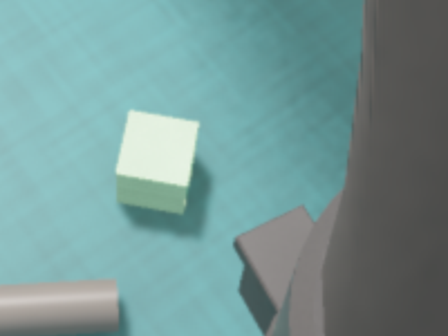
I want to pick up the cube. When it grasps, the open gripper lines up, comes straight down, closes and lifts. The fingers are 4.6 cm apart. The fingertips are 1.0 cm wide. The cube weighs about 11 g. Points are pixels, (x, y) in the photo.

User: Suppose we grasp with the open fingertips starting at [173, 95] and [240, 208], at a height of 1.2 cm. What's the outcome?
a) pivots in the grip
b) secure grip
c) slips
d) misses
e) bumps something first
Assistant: c
